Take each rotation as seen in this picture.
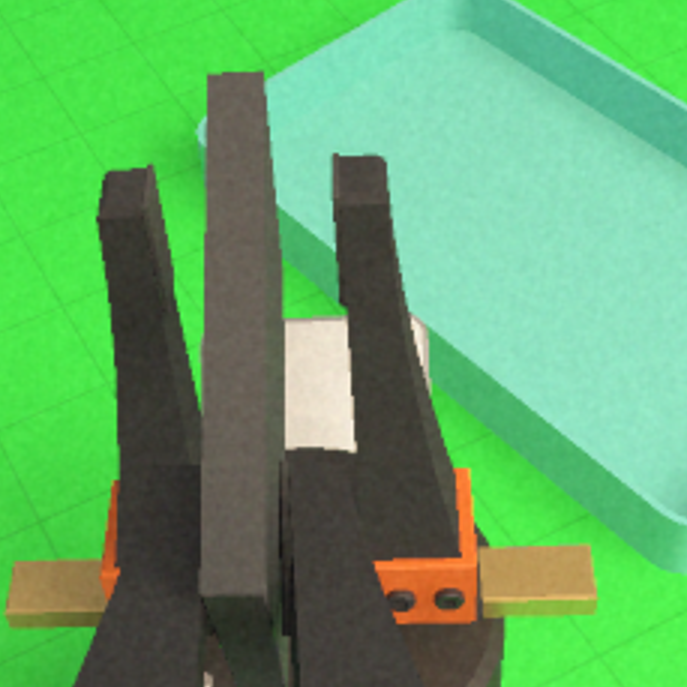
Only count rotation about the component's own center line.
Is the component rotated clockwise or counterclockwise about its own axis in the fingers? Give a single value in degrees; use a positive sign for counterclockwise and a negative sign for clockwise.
4.1
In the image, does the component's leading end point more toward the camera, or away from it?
Away
